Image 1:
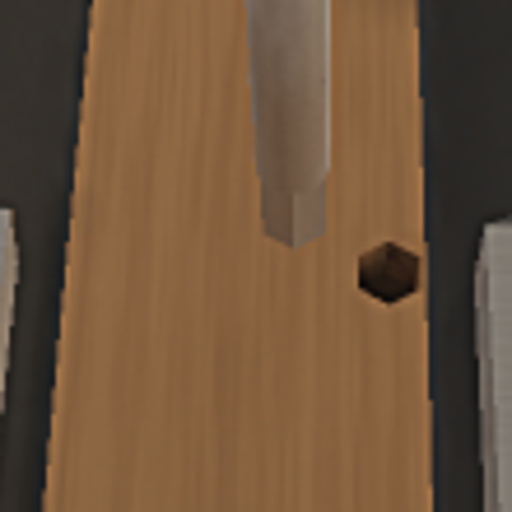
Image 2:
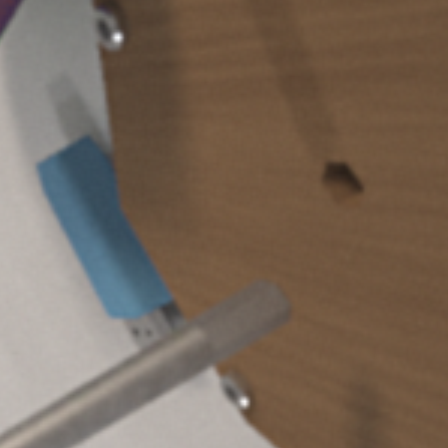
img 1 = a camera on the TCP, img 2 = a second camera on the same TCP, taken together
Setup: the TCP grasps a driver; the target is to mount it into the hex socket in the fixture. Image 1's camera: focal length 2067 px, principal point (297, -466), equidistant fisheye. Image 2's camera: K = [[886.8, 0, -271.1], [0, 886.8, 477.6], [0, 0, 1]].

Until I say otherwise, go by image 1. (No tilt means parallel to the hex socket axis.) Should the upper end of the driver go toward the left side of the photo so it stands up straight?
No
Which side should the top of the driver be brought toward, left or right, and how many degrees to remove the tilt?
Right, 3°
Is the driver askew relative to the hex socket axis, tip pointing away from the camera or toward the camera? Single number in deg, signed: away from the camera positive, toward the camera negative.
-3
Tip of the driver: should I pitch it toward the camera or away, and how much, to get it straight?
Away, 3°
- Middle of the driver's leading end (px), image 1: (294, 219)
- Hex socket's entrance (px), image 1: (389, 272)
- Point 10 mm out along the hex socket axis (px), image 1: (397, 225)
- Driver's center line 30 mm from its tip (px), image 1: (288, 26)
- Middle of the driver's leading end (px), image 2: (277, 298)
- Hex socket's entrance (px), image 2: (342, 184)
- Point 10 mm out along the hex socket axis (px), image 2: (261, 231)
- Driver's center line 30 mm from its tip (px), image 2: (52, 431)
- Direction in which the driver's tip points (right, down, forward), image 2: [0.83, -0.52, -0.18]
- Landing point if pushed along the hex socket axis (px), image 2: (358, 251)
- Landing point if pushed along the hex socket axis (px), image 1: (290, 269)
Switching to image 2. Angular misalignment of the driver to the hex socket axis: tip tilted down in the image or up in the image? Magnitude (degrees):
Up, 1°
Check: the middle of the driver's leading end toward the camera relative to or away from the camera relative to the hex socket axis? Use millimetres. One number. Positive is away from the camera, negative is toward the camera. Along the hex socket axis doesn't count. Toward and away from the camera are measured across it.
4.4
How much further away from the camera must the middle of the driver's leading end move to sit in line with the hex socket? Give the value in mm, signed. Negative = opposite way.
-4.4
